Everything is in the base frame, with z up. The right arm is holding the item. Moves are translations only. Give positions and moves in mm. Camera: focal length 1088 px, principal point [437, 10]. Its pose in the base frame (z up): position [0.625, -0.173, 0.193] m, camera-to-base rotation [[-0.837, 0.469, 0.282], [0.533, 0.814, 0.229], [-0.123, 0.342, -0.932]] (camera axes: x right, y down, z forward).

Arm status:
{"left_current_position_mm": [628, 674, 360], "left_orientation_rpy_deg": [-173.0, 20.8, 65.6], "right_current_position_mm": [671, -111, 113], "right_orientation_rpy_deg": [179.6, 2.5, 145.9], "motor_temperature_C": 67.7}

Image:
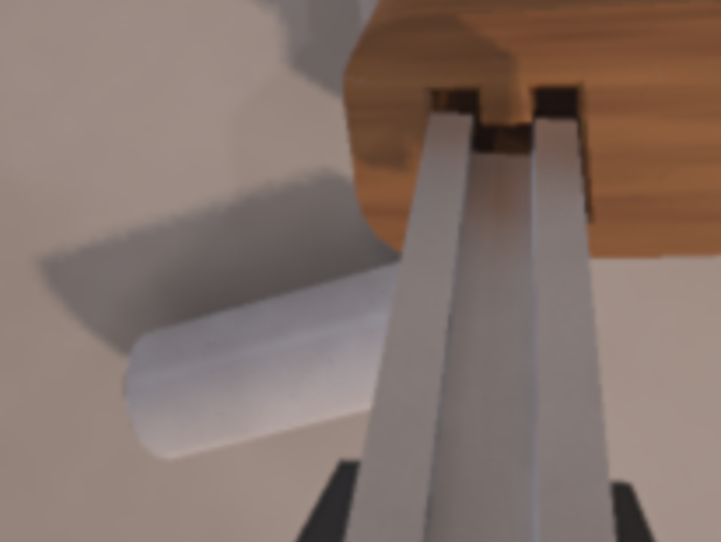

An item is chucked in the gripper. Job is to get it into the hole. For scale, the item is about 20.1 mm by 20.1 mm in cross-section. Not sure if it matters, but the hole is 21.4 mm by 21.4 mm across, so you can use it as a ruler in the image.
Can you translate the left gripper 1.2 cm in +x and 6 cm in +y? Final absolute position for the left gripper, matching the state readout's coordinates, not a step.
[640, 734, 360]
